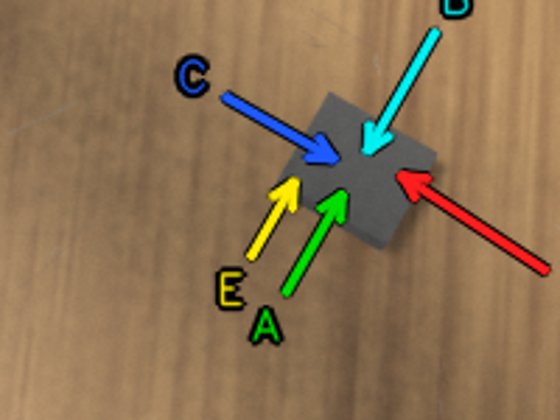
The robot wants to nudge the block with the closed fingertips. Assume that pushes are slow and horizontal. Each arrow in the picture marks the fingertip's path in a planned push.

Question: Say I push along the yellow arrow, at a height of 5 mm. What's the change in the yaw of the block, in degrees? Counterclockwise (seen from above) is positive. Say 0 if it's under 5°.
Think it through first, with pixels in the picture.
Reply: The push goes from (251, 256) to (294, 182).
In the picture, it goes mostly up.
The center of mass is at (355, 171).
The push's line passes left of the center of mass.
Pushing up, left of the center of mass, turns it clockwise.
Answer: -29
